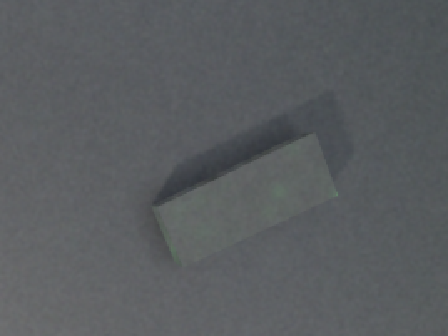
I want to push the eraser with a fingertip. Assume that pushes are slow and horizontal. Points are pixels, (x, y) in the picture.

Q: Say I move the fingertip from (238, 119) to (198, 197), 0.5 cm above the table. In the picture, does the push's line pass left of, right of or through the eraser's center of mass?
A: Left of it

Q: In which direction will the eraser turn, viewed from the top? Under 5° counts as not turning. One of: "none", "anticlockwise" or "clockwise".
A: anticlockwise
